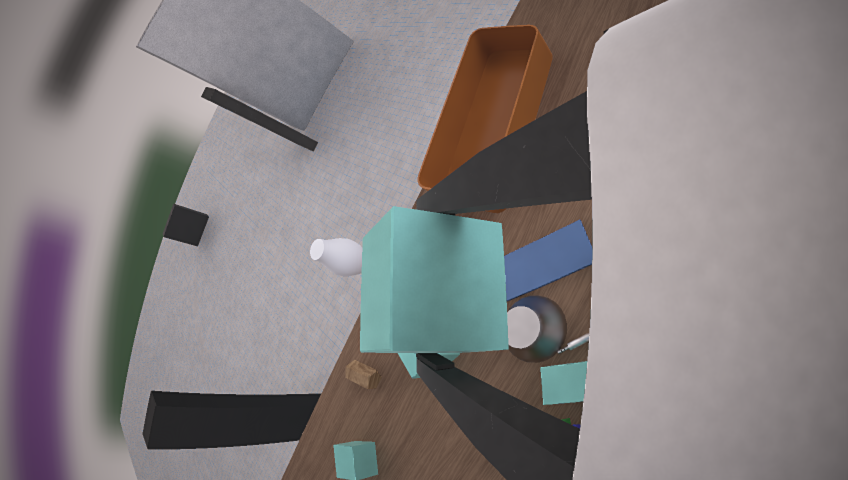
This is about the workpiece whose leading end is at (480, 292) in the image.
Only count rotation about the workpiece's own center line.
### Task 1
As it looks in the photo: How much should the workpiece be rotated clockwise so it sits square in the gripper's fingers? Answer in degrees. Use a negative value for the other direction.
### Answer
16
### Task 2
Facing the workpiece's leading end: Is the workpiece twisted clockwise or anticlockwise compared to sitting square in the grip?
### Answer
Clockwise
